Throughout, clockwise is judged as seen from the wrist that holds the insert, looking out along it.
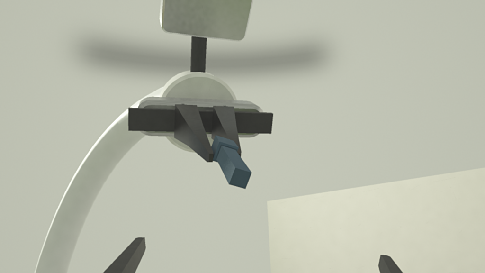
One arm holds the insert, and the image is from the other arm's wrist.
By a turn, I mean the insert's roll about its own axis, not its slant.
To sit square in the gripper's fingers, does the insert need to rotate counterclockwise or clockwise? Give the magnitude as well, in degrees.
clockwise, 17 degrees

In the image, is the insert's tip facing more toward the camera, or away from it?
toward

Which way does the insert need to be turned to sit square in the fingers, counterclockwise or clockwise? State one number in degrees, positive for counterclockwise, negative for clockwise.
-17
